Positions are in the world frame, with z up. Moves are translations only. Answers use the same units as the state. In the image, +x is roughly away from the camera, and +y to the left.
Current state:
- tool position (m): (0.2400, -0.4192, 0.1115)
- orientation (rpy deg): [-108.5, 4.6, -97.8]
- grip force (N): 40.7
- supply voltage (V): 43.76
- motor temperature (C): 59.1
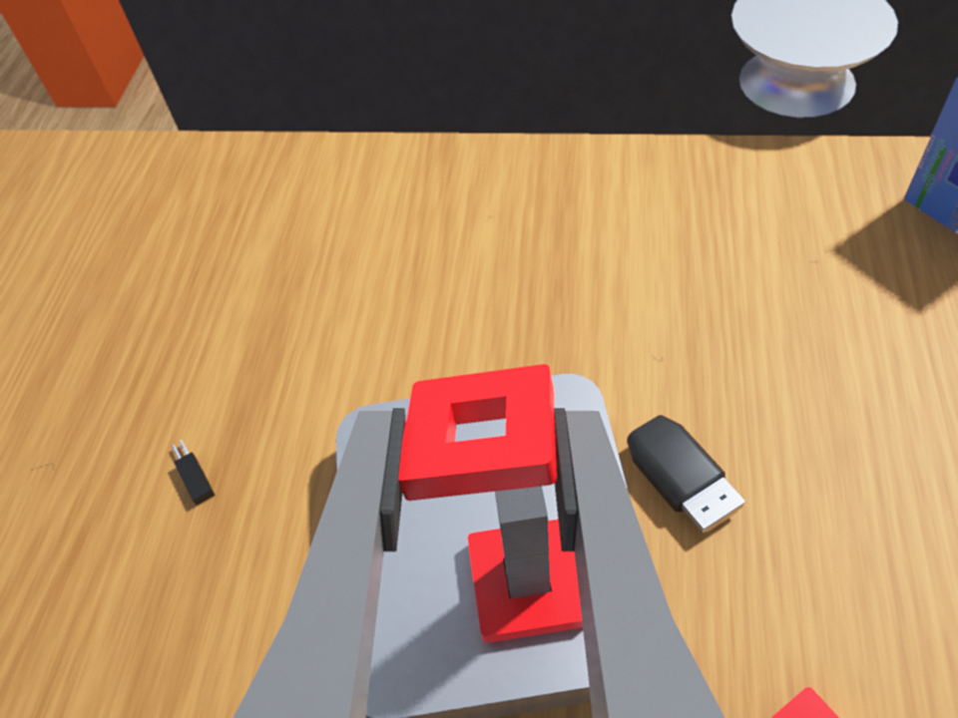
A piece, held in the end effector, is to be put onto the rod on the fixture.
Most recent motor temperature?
59.1 C
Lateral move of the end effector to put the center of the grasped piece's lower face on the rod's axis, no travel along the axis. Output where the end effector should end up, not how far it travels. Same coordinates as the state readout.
(0.2398, -0.4249, 0.1115)
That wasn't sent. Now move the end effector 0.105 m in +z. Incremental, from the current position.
(0.0000, 0.0000, 0.1050)
